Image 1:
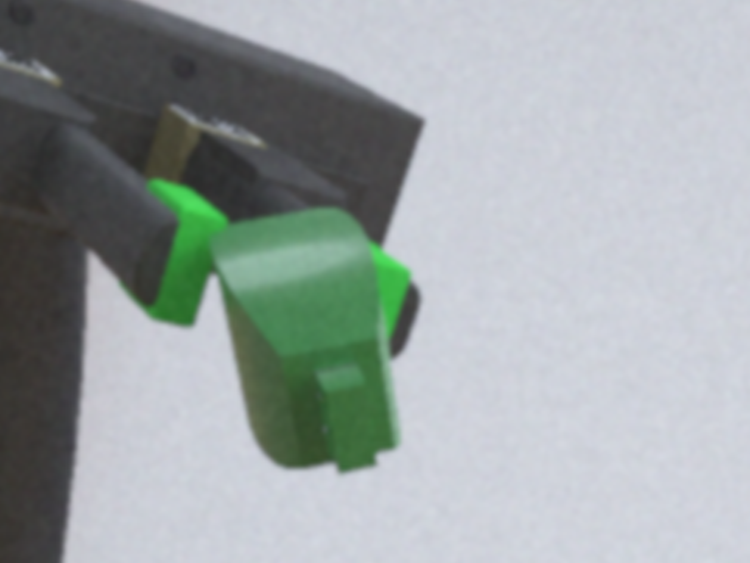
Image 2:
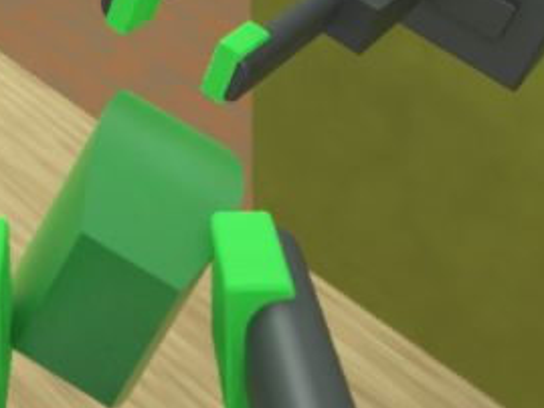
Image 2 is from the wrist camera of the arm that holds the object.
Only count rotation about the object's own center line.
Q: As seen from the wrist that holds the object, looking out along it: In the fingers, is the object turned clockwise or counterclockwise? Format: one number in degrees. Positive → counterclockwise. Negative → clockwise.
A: -30
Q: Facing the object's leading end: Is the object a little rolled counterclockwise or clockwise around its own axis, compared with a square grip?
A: counterclockwise
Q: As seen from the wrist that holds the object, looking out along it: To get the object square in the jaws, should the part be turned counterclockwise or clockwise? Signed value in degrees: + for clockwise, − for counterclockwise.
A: -30
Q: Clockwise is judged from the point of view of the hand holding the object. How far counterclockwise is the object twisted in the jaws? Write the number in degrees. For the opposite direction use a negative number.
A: -30
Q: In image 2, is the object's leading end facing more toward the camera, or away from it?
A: away
